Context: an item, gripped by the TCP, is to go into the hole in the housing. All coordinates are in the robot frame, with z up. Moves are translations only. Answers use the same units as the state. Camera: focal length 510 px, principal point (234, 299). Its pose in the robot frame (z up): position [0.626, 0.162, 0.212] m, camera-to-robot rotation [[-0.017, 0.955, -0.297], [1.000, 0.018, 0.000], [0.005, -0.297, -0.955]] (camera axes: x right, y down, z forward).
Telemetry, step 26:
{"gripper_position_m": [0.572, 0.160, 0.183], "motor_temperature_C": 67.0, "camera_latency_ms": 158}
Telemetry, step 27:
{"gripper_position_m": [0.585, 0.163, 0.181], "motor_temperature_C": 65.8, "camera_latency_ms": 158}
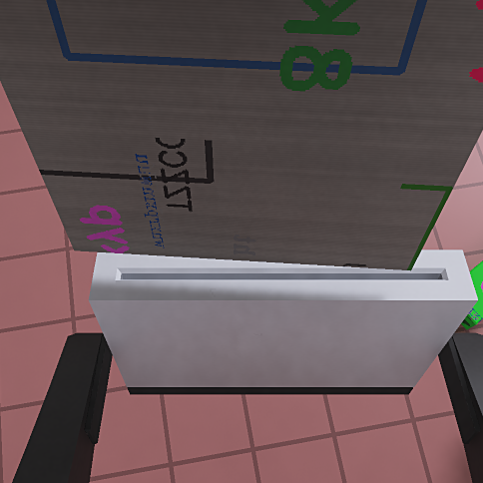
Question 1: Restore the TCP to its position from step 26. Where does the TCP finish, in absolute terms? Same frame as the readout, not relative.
[0.572, 0.160, 0.183]
